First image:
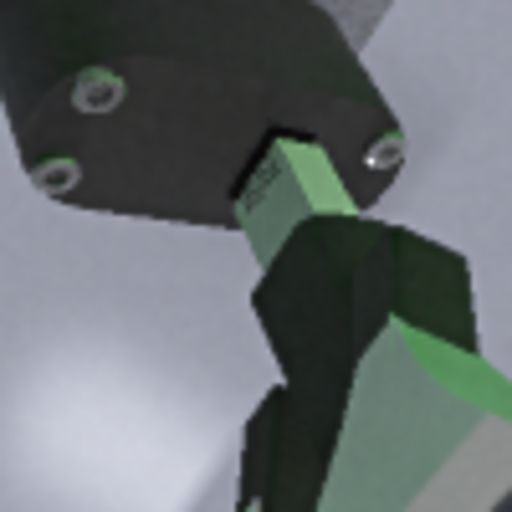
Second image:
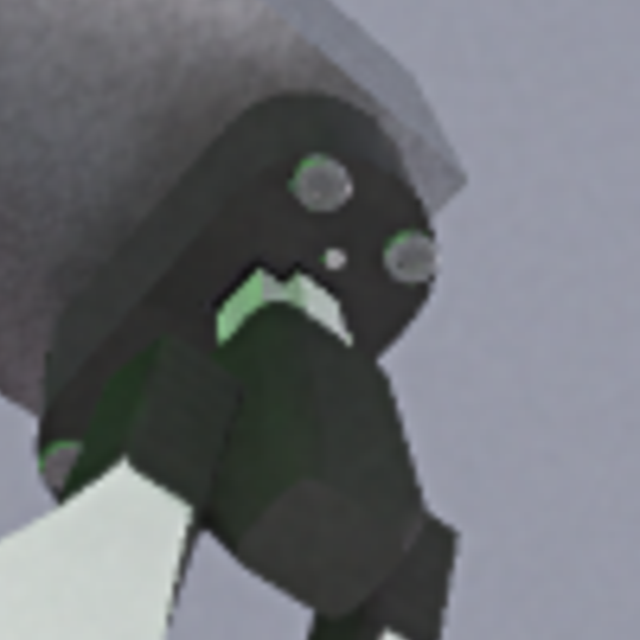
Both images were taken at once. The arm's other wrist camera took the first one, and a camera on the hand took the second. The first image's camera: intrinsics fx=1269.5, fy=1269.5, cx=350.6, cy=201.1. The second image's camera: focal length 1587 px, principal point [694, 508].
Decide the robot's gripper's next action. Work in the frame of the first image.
It's lined up and straight, so slide it straight in.
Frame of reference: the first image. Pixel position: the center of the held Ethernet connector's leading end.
[276, 177]
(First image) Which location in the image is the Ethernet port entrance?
[270, 165]
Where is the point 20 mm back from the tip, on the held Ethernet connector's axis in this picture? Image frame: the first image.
[335, 294]
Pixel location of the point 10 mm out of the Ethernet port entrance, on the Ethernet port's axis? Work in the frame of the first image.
[298, 221]
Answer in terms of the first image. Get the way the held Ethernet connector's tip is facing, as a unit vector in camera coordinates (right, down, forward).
[-0.37, -0.68, 0.64]
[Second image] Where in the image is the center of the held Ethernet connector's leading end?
[283, 323]
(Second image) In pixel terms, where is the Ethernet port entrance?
[280, 316]
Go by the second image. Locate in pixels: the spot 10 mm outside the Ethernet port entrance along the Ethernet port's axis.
[288, 355]
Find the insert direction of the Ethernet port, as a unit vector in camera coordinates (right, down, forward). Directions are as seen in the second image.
[-0.29, -0.49, 0.82]
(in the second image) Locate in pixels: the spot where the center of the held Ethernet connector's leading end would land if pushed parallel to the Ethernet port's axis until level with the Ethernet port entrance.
[281, 316]
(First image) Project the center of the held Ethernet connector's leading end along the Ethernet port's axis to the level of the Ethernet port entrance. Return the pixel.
[270, 166]
